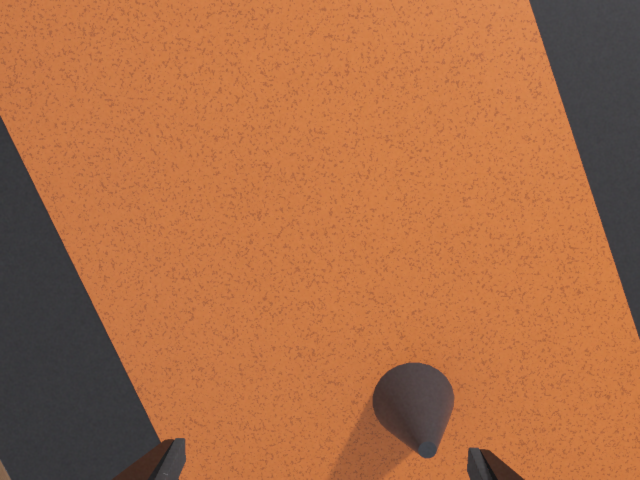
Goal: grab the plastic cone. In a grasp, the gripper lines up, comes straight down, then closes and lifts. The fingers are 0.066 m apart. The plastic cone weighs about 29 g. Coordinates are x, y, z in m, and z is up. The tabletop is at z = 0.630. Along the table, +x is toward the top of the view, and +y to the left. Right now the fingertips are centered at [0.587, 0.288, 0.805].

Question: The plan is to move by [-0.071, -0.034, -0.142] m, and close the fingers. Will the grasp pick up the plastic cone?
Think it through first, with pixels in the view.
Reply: Open fingertips: [330, 428] and [465, 433]
Their height above the table: 0.033 m
Way in: clear.
The fingers overlap it by 0.017 m from their tips.
Width at the pads: 0.020 m
Once gripped, the pads press on it about 20° from head-on.
Weight: about 29 g
Center of mass: [417, 414], 0.000 m horizontally from the middle of where it's gripped
The pads can hold that.
Answer: Yes.
